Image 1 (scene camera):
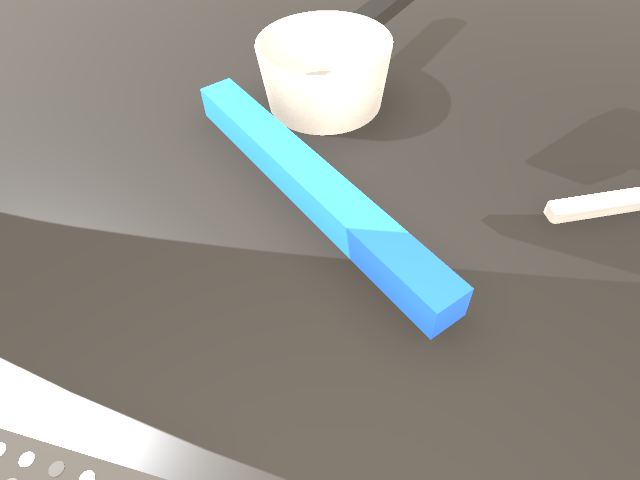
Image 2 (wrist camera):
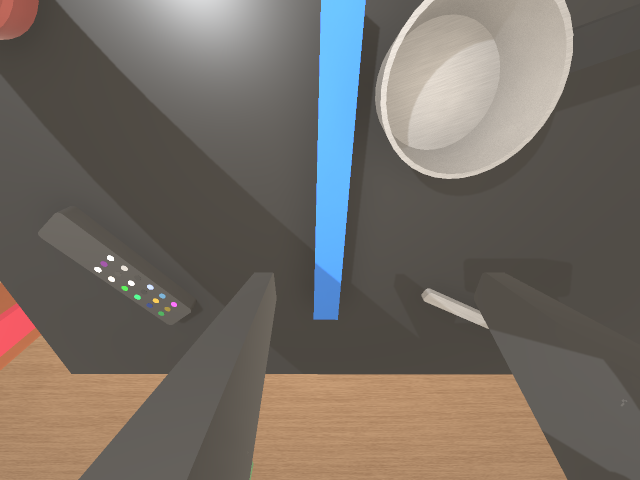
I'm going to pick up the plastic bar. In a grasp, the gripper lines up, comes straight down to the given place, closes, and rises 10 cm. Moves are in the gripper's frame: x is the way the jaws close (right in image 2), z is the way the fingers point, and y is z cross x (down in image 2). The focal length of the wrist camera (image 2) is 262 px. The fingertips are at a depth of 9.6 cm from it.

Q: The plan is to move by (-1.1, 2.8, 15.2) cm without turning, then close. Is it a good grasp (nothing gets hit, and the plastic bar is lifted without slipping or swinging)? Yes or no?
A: Yes

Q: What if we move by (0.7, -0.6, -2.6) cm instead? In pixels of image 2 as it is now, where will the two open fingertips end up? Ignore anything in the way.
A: (283, 331) and (560, 331)
